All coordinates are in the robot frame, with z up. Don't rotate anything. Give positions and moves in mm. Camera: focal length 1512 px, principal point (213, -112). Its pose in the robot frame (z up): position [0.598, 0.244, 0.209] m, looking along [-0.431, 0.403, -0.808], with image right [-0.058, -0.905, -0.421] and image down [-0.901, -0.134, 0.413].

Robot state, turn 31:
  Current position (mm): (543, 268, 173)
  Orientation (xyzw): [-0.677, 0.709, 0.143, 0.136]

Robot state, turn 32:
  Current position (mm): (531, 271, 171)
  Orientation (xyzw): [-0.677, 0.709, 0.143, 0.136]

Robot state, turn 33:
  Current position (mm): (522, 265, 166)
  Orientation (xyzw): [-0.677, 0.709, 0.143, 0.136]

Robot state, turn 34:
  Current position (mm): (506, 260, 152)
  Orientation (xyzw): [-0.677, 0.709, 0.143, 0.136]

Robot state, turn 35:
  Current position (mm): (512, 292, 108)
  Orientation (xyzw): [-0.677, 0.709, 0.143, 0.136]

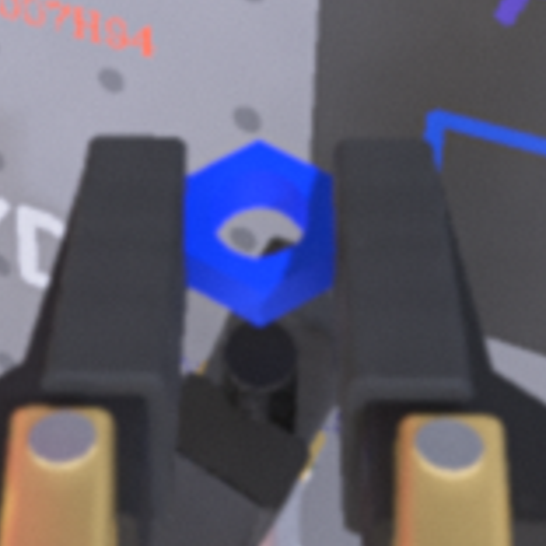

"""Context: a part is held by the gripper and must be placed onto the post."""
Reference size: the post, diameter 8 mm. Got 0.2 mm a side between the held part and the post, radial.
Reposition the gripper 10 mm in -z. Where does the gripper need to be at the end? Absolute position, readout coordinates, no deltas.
(512, 292, 98)

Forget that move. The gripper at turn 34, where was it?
(506, 260, 152)

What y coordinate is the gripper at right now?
292 mm

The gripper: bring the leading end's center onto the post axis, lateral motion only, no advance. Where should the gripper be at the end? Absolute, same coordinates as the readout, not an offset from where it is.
(512, 292, 108)

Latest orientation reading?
[-0.677, 0.709, 0.143, 0.136]
